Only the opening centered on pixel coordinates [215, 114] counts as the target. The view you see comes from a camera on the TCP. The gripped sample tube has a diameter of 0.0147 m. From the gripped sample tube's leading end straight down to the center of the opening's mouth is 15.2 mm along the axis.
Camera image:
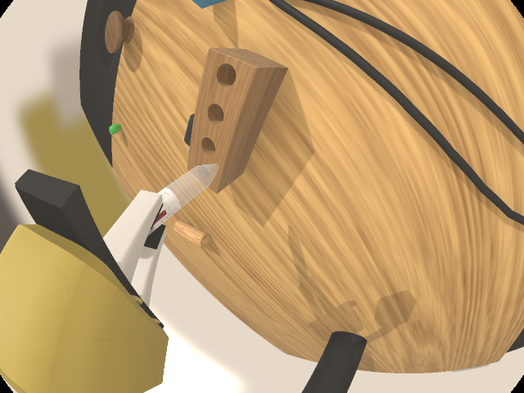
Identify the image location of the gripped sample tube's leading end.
(216, 166)
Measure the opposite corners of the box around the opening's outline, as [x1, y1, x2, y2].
[207, 103, 223, 124]
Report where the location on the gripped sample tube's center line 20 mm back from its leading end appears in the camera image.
(195, 181)
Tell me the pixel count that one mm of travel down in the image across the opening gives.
1.4
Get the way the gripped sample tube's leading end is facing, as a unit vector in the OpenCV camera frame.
[0.53, -0.56, 0.64]
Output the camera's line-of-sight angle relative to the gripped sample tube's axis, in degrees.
54.6
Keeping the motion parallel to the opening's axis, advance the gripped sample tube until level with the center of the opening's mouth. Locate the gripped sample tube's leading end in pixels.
(231, 157)
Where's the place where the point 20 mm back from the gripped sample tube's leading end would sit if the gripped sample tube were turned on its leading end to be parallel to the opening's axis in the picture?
(195, 180)
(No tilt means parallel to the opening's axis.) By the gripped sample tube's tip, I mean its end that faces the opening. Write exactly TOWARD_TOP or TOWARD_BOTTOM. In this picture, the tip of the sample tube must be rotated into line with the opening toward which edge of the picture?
TOWARD_BOTTOM
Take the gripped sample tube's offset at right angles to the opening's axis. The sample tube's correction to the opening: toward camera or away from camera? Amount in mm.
Toward camera, 4.5 mm.
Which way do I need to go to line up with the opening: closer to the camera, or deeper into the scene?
Closer to the camera.
